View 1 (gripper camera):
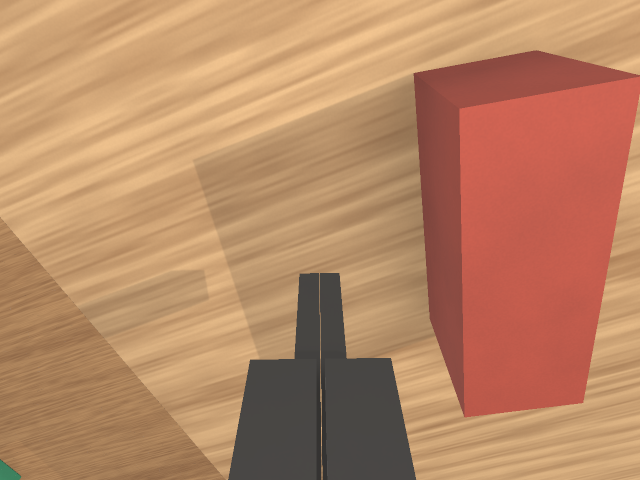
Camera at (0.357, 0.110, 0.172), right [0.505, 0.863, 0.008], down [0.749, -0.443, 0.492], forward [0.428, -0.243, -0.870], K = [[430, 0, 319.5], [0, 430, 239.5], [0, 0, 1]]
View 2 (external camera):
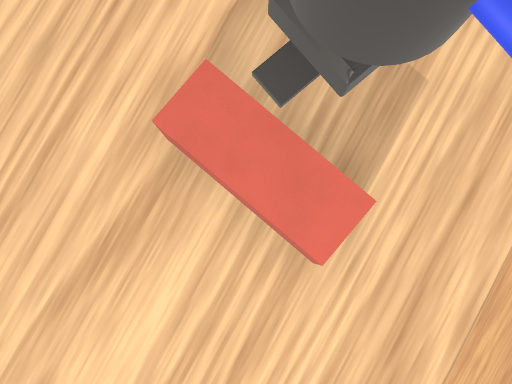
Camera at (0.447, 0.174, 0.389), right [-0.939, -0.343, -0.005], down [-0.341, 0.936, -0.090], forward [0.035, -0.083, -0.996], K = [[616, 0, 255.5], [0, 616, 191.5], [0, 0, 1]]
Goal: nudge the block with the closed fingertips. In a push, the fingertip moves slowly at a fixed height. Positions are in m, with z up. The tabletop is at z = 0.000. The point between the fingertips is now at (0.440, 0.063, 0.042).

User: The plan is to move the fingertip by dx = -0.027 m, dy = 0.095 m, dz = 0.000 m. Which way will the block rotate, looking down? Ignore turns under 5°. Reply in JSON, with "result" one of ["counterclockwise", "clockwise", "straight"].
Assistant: {"result": "clockwise"}
